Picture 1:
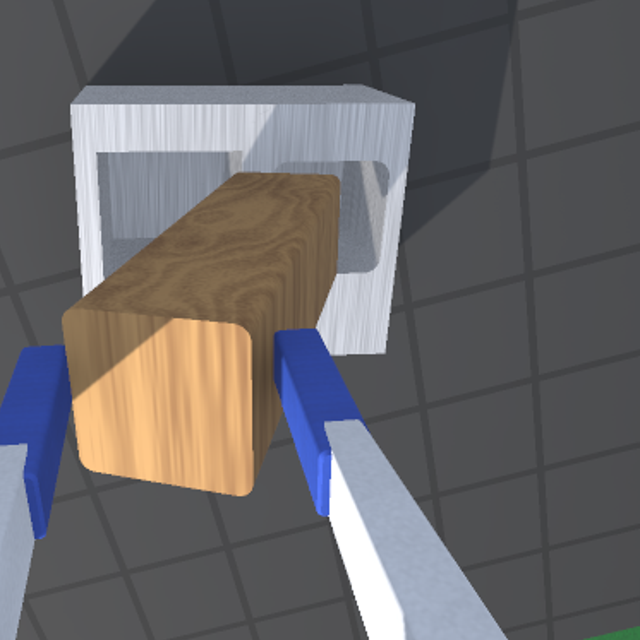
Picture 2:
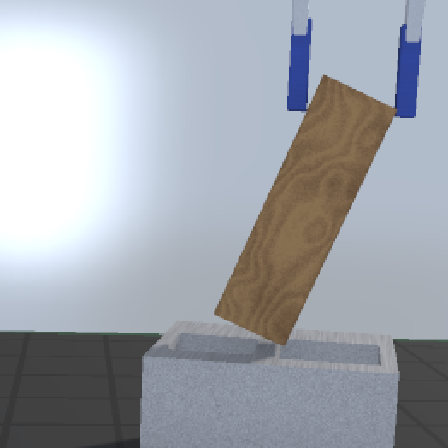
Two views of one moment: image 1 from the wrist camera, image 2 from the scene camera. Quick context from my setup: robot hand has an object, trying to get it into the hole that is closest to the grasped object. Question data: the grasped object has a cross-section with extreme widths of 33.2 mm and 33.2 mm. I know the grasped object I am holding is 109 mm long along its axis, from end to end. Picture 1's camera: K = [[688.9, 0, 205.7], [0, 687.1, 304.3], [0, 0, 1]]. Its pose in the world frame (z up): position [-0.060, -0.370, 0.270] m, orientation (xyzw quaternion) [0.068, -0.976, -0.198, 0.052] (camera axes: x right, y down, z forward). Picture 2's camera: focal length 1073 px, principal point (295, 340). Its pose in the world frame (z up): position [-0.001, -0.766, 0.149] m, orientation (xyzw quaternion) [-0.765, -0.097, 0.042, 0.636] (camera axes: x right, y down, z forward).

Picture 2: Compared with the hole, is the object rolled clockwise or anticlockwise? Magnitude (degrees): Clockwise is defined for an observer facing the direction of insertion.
2° anticlockwise

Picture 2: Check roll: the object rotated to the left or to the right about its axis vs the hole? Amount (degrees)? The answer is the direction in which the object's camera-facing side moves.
2° right

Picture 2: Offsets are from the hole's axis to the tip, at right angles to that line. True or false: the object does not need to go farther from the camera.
False

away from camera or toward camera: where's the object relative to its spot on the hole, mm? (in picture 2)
toward camera, 3 mm

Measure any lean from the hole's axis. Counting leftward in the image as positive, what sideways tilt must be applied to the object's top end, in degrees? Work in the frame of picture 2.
22°

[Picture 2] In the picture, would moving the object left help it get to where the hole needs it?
Yes

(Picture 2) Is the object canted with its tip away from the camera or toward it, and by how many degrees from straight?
Tip away from the camera, 2°

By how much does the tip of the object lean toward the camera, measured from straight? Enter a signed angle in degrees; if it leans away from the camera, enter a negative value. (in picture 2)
-2°
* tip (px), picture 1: (284, 226)
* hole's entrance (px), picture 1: (327, 219)
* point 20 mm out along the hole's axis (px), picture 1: (343, 238)
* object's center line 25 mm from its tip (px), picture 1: (266, 251)
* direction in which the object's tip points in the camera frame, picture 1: [0.30, -0.38, 0.87]
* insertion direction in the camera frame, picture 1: [-0.08, -0.39, 0.92]
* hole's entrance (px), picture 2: (213, 343)
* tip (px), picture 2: (251, 323)
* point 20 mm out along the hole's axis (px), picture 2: (215, 298)
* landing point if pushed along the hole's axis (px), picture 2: (250, 346)
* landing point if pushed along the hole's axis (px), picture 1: (278, 217)

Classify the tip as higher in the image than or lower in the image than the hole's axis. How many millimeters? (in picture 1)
1 mm higher
